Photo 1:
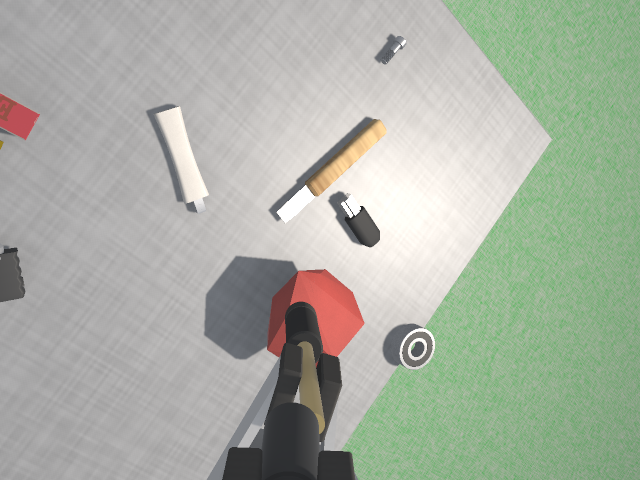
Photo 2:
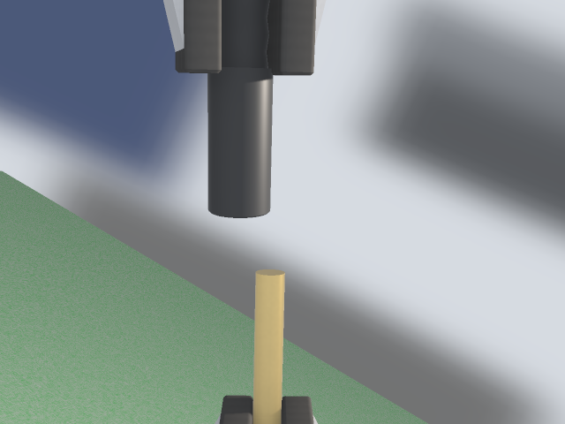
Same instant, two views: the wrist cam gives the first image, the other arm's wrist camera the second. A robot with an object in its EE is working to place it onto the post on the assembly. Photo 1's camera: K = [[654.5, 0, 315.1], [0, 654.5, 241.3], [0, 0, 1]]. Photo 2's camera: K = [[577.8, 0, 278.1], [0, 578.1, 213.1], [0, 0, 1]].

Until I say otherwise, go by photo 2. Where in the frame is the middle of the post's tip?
(270, 272)

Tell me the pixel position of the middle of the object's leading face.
(239, 211)

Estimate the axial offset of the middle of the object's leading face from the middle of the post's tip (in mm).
10.5

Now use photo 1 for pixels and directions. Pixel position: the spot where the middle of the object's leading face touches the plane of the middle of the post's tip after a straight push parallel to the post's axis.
(291, 408)

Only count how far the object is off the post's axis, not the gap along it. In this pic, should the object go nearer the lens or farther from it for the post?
Farther

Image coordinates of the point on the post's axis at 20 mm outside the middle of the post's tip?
(318, 465)

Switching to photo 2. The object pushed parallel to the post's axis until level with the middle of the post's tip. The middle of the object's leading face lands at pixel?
(238, 268)

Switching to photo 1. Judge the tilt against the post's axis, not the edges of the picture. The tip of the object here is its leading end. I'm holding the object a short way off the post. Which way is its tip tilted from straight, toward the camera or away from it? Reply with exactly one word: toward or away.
toward

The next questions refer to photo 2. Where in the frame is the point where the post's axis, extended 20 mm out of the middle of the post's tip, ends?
(272, 158)

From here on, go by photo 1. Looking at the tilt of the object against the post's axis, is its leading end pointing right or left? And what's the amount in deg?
2° right

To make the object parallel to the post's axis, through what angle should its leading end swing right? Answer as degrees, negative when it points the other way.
-2

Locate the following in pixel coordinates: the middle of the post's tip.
(313, 424)

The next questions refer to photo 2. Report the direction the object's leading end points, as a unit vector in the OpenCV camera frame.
[-0.02, 0.97, 0.23]

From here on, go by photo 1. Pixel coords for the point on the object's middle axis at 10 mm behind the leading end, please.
(290, 453)

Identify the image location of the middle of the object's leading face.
(291, 426)

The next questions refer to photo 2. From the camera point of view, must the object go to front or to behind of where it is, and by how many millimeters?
To front, 2.5 mm

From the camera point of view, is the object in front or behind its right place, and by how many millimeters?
Behind, 2.5 mm
